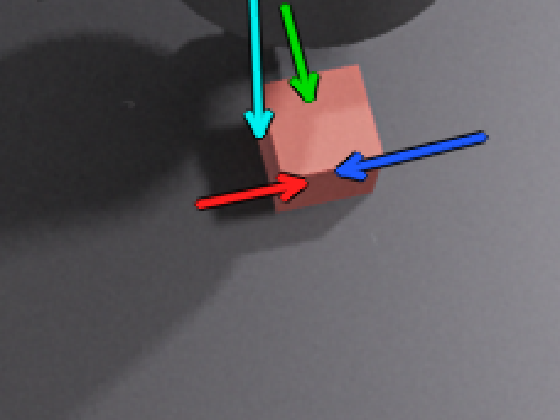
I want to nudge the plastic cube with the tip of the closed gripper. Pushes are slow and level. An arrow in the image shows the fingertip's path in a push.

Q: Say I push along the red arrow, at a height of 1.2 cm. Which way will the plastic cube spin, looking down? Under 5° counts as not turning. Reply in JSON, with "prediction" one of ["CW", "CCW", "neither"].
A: {"prediction": "CCW"}
